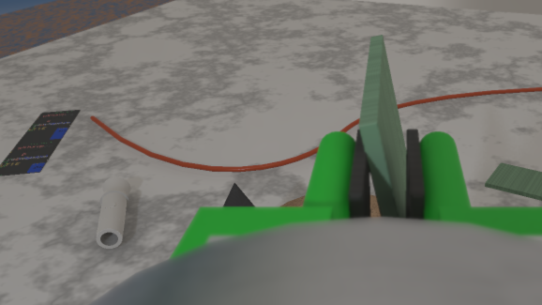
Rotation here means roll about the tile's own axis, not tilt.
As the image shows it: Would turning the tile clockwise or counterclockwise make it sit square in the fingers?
clockwise
